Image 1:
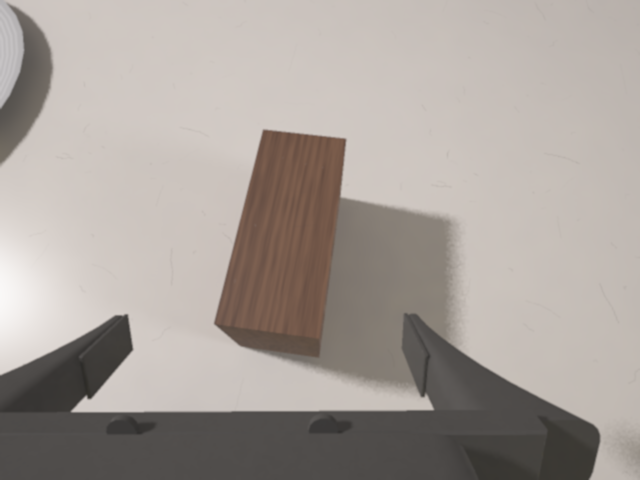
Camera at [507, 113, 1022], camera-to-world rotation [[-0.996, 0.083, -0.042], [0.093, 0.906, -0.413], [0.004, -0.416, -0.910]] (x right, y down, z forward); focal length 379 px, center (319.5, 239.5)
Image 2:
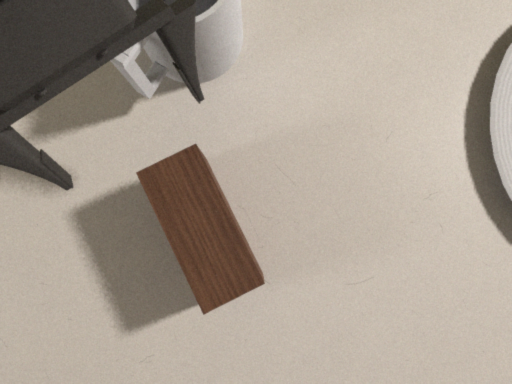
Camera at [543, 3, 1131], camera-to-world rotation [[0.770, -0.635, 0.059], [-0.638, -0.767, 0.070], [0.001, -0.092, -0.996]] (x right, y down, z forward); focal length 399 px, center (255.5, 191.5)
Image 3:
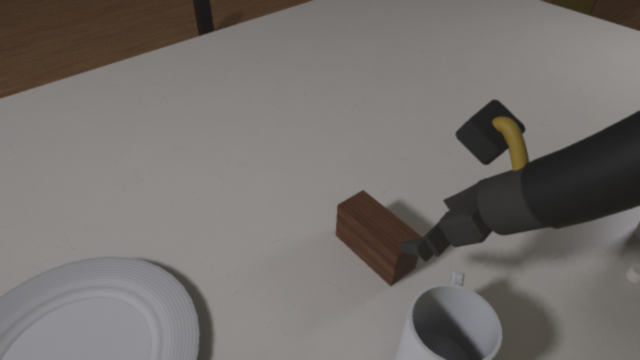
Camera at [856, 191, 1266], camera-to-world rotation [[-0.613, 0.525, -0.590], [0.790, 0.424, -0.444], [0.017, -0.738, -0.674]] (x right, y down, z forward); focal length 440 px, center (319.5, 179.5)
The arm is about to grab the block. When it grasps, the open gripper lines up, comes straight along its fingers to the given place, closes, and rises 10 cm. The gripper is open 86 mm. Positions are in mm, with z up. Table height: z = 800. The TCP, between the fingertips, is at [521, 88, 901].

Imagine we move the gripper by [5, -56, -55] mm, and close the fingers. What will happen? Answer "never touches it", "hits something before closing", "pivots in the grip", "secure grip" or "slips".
secure grip
